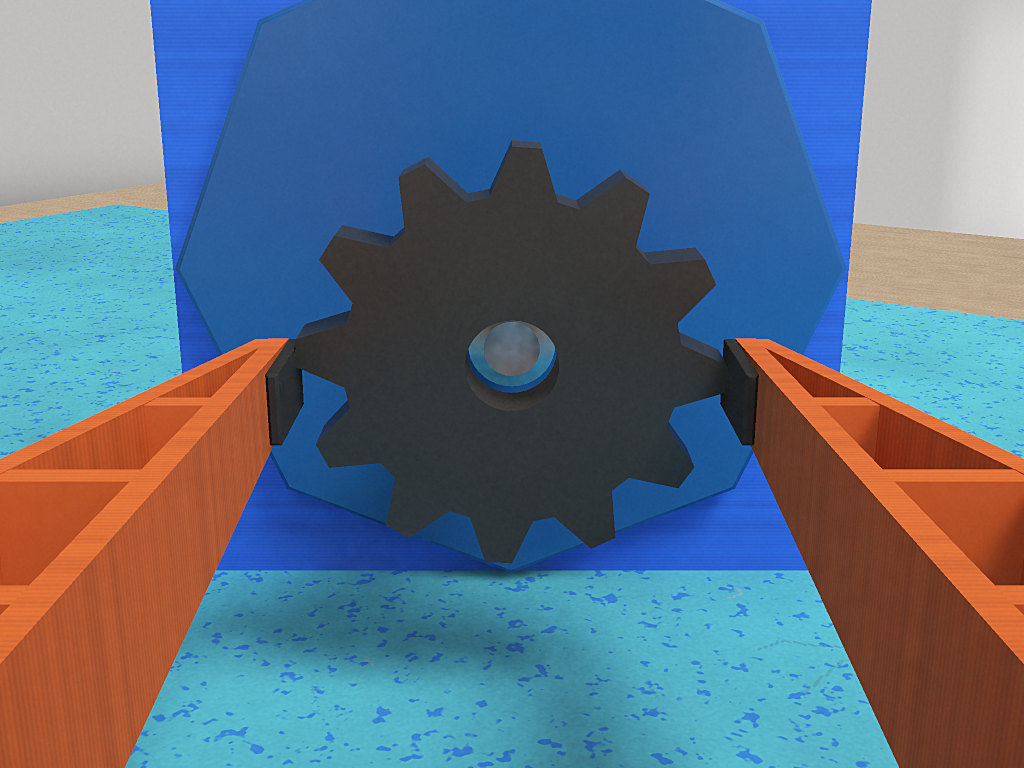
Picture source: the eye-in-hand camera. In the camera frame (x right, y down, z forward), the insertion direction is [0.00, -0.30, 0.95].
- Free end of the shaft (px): [511, 349]
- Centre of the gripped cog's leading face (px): [511, 349]
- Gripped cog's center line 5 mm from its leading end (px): [511, 361]
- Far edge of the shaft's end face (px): [511, 375]
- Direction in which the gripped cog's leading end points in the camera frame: [-0.01, -0.30, 0.95]
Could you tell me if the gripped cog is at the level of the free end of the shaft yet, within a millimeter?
Yes
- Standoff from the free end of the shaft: 0.3 mm
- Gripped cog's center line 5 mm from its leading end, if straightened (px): [511, 361]
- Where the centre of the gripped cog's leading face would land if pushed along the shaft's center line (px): [511, 349]
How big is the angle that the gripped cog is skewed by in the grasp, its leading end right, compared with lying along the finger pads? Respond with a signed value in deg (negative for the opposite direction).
0
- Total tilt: 0°
